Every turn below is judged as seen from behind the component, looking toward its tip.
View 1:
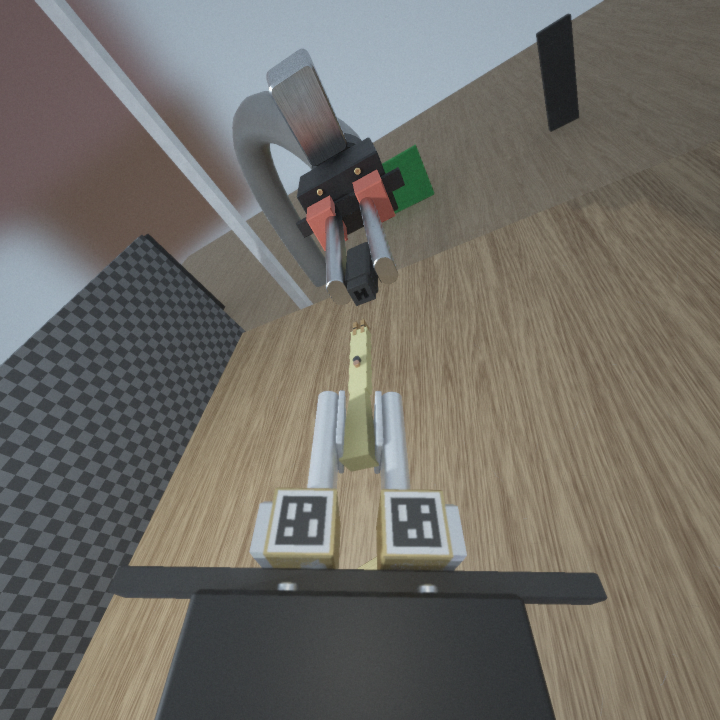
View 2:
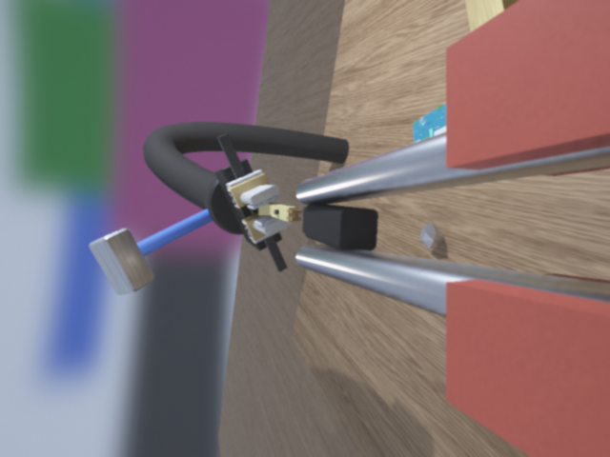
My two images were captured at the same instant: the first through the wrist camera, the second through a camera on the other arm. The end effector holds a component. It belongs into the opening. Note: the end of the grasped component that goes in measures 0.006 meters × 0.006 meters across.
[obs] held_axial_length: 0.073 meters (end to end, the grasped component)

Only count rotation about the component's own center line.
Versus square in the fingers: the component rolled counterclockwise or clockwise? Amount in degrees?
26° counterclockwise
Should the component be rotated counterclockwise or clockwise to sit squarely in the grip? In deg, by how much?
26° clockwise
